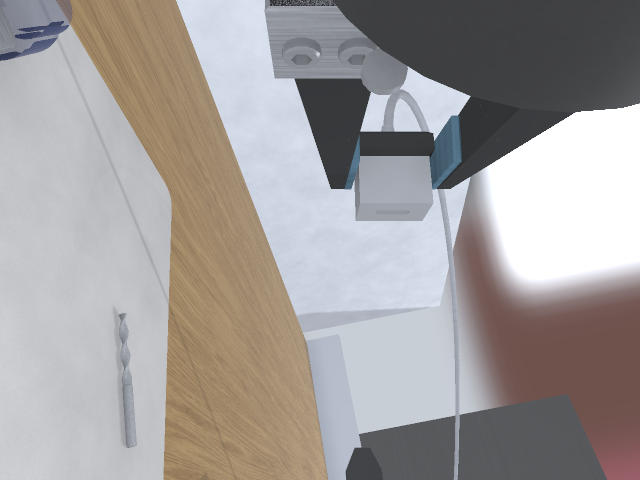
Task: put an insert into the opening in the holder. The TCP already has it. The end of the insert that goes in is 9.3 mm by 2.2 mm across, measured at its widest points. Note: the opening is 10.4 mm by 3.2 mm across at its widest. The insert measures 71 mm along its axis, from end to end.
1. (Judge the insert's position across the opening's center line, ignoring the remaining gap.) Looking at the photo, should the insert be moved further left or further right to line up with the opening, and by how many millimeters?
Further right, 12 mm
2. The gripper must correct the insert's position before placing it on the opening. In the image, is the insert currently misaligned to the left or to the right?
To the left
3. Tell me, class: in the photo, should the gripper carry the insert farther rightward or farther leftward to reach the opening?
It should carry it farther rightward.
